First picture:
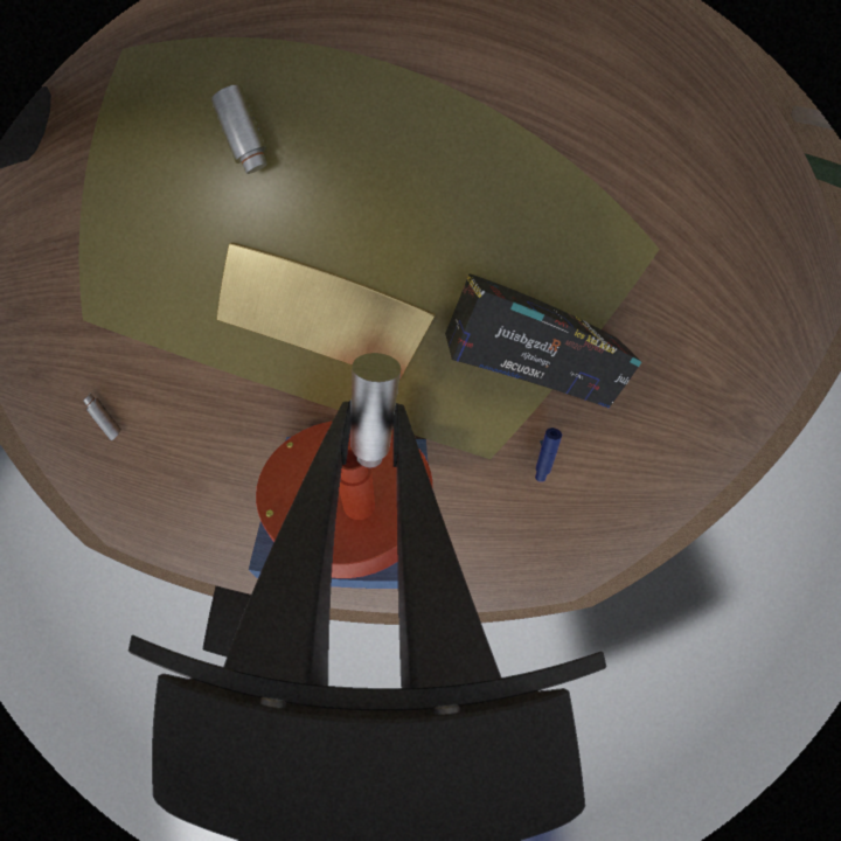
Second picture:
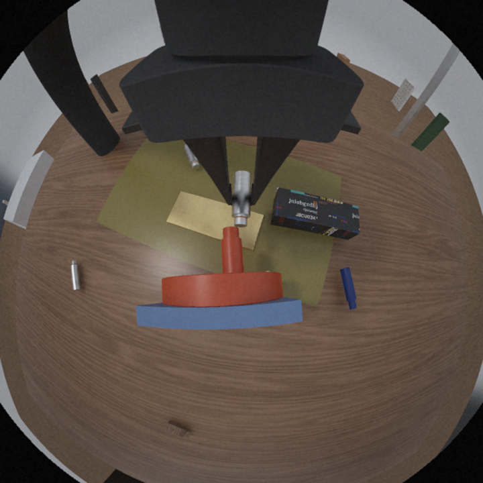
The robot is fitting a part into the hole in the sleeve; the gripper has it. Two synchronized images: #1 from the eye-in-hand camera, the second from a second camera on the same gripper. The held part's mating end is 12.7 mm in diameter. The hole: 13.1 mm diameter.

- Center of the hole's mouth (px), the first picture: [351, 458]
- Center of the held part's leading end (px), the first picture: [369, 457]
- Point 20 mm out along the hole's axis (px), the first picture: [347, 430]
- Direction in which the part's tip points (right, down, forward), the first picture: [-0.16, 0.69, 0.70]
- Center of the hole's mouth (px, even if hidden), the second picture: [230, 229]
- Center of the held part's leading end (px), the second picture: [240, 225]
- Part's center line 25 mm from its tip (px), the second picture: [241, 201]
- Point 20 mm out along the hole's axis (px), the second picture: [229, 210]
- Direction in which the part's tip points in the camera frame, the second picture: [-0.03, 0.98, -0.19]
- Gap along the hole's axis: 2 mm
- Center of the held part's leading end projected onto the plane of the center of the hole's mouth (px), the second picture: [240, 227]
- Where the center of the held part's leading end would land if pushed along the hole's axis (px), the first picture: [370, 460]

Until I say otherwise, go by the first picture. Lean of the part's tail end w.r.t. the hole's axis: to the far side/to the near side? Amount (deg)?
5 degrees to the near side

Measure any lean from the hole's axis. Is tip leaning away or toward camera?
away

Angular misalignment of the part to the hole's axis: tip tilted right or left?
Left

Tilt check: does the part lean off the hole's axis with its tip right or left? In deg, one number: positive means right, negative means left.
-5

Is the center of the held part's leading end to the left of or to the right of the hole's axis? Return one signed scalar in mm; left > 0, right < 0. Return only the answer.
-9

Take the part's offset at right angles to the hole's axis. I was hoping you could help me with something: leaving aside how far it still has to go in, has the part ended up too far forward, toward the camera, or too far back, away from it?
forward

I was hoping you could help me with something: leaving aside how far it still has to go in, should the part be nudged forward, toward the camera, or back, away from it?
back

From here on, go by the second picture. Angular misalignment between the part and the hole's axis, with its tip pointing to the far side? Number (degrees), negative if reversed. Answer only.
4

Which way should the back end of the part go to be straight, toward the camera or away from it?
Away from the camera, by 4°.
